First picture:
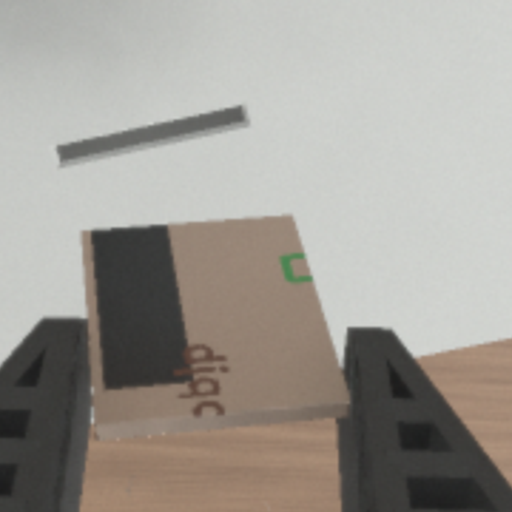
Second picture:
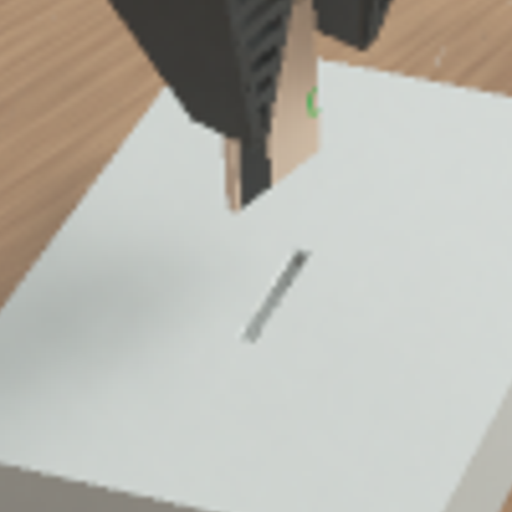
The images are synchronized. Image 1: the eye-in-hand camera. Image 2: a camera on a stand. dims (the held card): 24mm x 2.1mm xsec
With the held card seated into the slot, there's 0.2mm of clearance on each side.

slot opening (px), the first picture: (150, 136)
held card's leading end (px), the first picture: (187, 229)
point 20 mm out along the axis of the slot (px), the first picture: (149, 234)
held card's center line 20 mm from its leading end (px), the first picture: (209, 340)
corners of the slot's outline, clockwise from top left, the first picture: (54, 148), (241, 107), (245, 123), (60, 164)
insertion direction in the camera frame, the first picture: [-0.06, -0.58, 0.81]
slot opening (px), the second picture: (274, 294)
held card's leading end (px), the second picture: (274, 180)
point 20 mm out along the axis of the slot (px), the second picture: (268, 204)
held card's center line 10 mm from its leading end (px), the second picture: (271, 130)
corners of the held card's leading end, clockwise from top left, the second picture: (227, 211), (311, 147), (320, 150), (237, 214)
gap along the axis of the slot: 21.5 mm
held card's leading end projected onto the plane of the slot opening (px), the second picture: (280, 277)
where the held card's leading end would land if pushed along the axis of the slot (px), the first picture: (184, 124)
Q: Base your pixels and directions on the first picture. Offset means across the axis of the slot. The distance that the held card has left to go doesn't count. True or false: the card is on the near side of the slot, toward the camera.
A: True
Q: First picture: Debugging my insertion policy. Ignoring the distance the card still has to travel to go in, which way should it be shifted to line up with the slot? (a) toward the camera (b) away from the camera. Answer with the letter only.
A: b
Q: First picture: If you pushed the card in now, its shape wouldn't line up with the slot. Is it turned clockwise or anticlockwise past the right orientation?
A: It's turned clockwise past it.
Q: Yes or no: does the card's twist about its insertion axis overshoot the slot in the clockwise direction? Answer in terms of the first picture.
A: Yes
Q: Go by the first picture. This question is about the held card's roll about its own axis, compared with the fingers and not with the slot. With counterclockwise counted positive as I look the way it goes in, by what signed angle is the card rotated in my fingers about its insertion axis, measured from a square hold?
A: 1.8°
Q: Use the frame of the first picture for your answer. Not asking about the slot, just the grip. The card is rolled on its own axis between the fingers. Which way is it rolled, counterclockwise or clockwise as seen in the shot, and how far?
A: Counterclockwise, 1.8°
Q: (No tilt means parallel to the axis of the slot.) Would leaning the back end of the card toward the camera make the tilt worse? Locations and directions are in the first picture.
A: Yes
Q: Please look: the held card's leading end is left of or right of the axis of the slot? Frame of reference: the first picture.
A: right
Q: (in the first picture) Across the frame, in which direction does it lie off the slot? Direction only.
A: right
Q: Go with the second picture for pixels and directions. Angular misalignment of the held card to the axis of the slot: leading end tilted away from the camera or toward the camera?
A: toward
